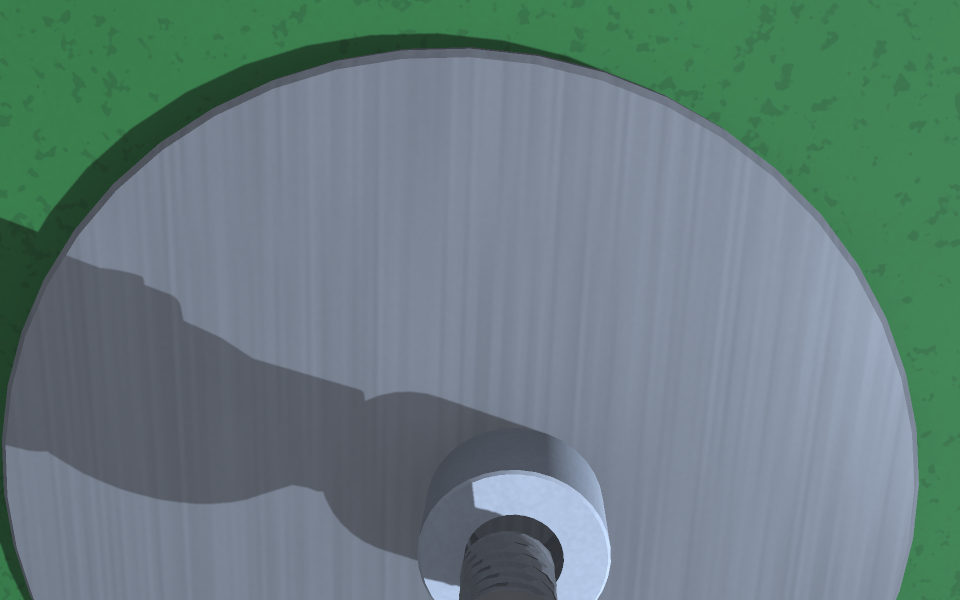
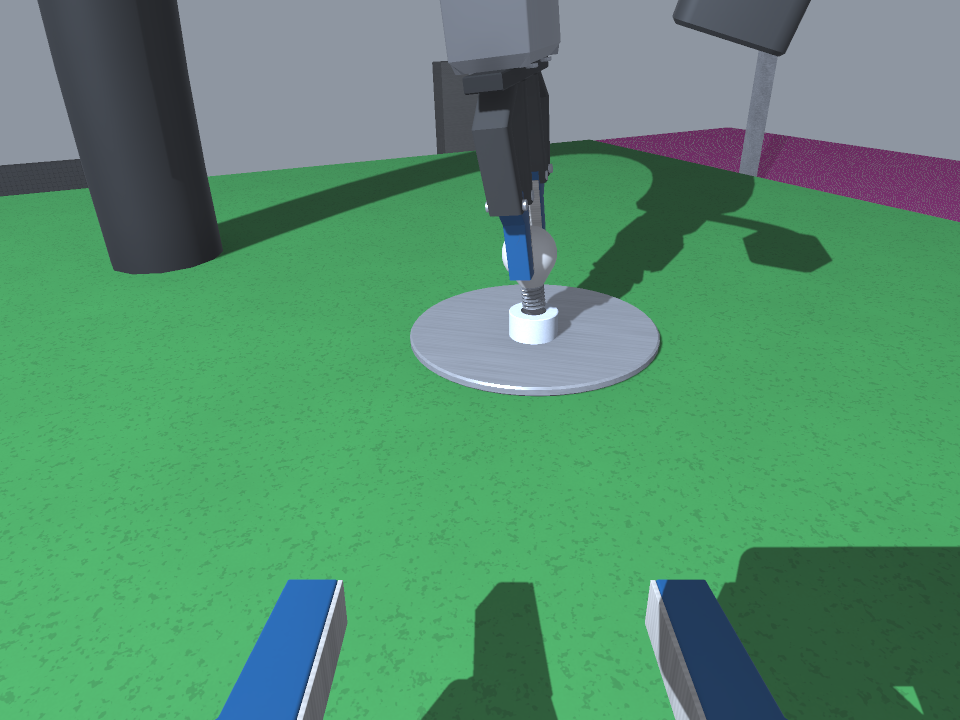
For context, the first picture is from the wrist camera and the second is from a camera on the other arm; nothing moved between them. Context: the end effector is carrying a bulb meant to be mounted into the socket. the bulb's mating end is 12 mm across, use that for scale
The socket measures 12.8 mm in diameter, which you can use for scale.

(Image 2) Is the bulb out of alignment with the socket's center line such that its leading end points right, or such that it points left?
right
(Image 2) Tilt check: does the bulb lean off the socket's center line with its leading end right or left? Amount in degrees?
5 degrees right
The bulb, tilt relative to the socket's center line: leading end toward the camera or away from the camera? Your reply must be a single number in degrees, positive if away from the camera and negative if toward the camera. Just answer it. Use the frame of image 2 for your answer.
1
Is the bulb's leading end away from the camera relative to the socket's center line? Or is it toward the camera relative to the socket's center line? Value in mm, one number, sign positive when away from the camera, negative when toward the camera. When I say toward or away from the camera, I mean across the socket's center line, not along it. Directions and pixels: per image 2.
0.8
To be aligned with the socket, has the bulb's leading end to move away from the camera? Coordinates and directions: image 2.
no
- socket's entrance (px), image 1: x=513, y=559
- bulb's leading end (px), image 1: x=507, y=567
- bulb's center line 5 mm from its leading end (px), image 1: x=508, y=593
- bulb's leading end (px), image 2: x=534, y=305
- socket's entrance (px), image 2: x=533, y=310
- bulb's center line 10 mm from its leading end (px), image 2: x=532, y=287
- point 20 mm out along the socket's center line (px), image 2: x=534, y=272
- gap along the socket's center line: 2.0 mm
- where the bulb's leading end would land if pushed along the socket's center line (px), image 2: x=533, y=309
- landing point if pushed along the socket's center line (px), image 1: x=507, y=558
